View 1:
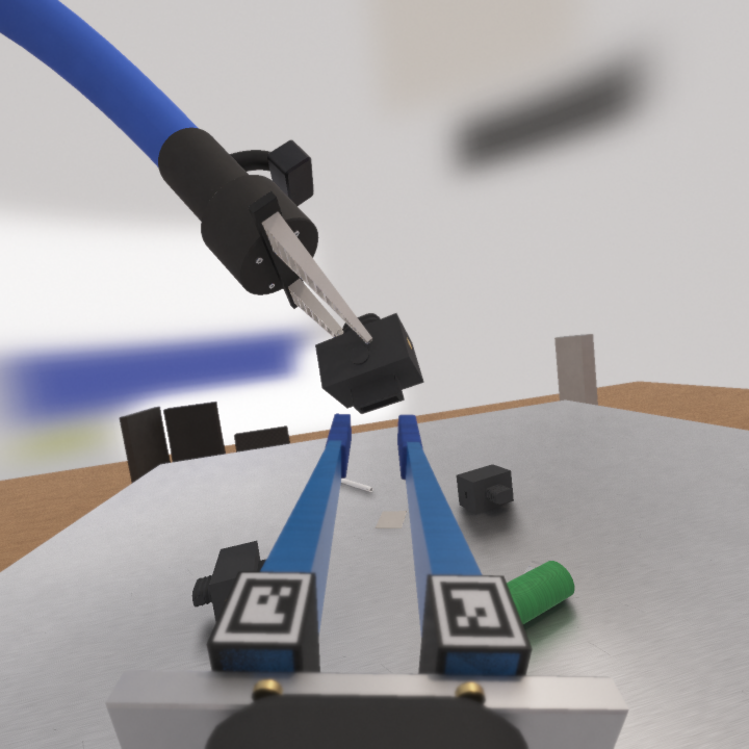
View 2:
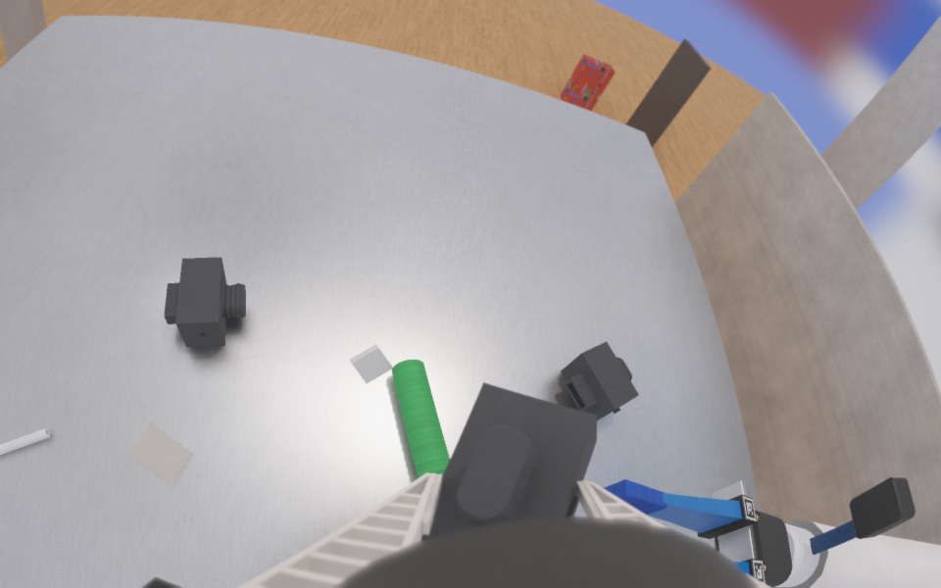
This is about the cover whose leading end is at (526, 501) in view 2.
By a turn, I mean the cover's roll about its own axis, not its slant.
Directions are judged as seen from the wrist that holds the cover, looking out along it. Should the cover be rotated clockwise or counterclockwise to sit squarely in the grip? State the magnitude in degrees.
19° counterclockwise
